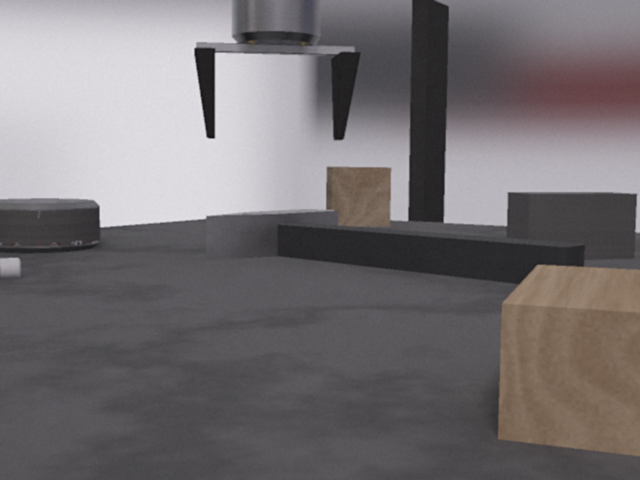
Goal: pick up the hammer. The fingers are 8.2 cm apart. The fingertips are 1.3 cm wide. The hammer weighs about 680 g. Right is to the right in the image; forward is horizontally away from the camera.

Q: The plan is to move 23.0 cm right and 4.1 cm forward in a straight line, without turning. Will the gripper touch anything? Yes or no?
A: No
